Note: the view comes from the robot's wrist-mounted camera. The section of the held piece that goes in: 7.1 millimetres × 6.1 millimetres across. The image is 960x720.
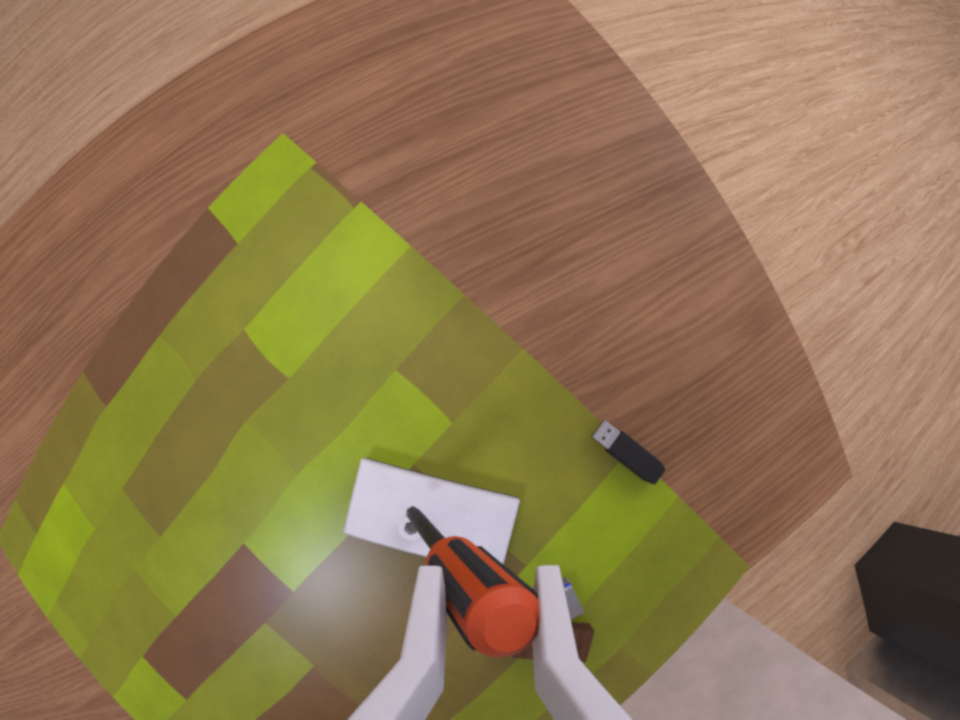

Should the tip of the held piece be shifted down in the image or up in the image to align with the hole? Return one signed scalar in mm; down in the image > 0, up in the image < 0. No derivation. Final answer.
11.2
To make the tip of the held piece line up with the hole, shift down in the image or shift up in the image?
down
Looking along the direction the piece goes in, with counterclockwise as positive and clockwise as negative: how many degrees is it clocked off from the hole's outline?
14°
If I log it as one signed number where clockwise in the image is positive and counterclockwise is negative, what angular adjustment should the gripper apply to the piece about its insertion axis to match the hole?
14°
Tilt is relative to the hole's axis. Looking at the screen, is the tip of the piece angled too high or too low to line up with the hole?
Too high
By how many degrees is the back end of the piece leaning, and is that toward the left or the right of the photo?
13°, toward the right.
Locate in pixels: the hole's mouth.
[411, 528]
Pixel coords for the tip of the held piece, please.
[412, 512]
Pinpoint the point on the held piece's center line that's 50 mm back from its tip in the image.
[432, 537]
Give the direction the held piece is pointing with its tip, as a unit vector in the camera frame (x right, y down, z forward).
[-0.30, 0.12, 0.95]
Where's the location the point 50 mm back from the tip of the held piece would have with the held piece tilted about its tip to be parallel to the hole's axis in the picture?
[402, 531]
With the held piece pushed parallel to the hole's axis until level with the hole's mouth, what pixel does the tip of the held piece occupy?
[415, 507]
